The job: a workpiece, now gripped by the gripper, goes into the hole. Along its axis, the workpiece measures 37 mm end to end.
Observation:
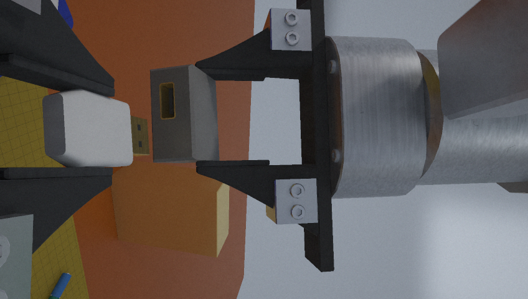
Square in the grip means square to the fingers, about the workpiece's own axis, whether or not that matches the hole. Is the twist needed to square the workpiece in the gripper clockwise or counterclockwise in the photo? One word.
clockwise

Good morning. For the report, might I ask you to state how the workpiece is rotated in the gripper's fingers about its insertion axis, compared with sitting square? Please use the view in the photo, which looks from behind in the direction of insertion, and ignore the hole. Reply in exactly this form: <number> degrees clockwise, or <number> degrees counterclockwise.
5 degrees counterclockwise

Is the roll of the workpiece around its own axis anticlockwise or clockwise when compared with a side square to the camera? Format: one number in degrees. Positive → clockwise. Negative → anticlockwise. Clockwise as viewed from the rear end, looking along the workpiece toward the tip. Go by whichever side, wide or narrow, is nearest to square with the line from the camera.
-14

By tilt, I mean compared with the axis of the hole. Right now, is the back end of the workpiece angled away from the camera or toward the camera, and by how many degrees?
Toward the camera, 2 degrees

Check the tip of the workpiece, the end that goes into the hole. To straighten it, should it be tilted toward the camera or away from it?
Toward the camera
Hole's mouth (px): (167, 100)
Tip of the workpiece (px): (142, 137)
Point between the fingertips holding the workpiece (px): (99, 132)
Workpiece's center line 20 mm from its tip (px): (103, 132)
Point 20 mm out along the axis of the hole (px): (134, 87)
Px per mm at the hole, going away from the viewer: 2.5
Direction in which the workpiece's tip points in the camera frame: [0.17, 0.04, 0.98]
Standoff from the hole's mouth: 9.4 mm
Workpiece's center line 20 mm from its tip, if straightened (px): (101, 131)
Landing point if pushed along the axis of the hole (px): (157, 140)
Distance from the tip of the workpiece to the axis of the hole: 14.7 mm
